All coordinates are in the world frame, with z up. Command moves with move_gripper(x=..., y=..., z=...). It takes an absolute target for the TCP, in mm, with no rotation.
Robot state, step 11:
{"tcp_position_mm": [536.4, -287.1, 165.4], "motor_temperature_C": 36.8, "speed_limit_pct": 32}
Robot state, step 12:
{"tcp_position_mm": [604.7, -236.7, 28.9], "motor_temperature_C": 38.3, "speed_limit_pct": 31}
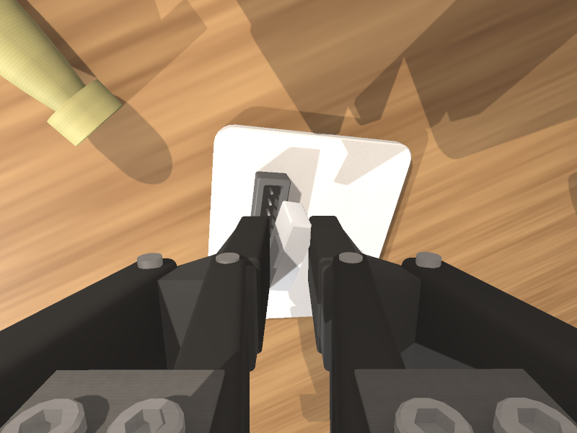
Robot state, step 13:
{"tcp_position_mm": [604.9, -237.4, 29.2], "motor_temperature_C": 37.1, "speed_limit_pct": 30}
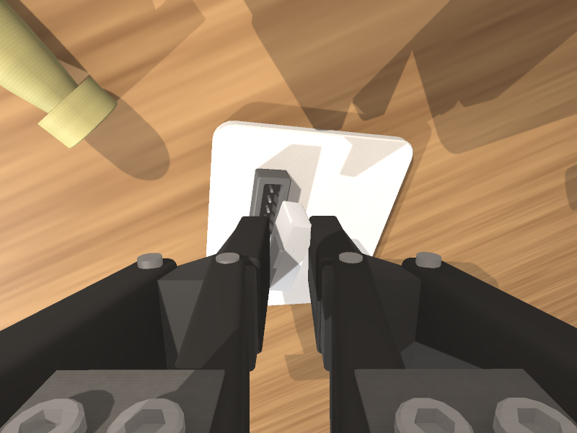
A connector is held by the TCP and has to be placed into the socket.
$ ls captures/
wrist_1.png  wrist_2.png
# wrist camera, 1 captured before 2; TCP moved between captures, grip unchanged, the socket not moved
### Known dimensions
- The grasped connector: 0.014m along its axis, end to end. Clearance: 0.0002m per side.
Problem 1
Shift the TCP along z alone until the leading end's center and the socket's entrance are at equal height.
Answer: move_gripper(x=604.9, y=-237.4, z=18.9)

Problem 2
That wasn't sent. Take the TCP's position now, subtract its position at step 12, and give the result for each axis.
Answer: [0.2, -0.7, 0.3]

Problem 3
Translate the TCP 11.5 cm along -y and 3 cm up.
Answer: move_gripper(x=604.9, y=-352.4, z=59.2)
